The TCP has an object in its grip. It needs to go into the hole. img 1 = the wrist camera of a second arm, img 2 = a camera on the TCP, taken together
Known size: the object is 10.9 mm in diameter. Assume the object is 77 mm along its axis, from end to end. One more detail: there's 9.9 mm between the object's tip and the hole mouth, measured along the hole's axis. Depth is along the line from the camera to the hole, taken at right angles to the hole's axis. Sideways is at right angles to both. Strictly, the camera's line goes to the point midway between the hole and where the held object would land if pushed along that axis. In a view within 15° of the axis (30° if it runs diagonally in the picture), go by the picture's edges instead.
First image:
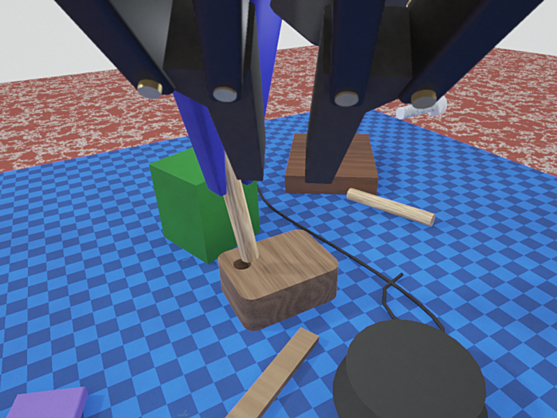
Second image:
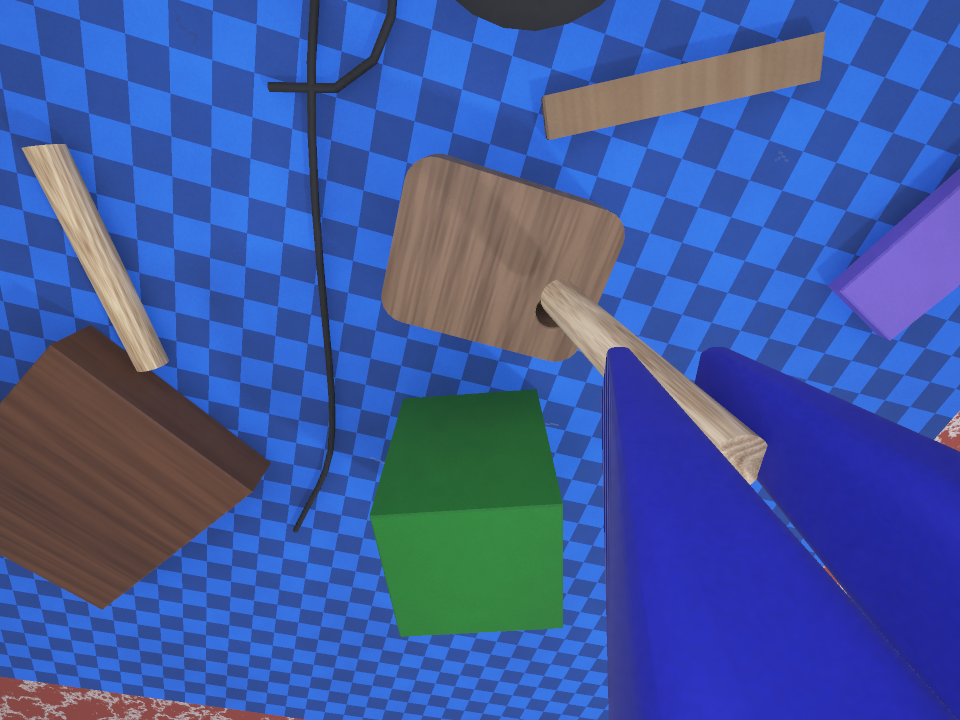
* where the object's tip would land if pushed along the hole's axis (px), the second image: [553, 287]
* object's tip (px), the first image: [250, 256]
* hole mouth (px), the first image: [242, 263]
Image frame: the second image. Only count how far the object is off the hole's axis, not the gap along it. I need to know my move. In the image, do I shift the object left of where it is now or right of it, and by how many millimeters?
Left of it, 3.1 mm
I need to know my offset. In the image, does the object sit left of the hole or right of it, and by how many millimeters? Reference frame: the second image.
Right of it, 3.1 mm
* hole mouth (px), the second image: [553, 311]
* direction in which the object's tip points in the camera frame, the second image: [-0.17, -0.43, 0.88]
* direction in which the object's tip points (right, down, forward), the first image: [0.15, 0.79, 0.60]
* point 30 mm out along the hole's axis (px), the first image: [238, 223]
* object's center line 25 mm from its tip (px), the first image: [241, 224]
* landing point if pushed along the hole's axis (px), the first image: [251, 268]
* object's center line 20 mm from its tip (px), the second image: [584, 322]
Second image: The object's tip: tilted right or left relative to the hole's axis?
left
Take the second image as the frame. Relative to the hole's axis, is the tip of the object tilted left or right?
left
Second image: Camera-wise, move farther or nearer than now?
Farther
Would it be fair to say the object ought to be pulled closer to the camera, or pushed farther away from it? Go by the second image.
pushed
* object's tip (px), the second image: [558, 297]
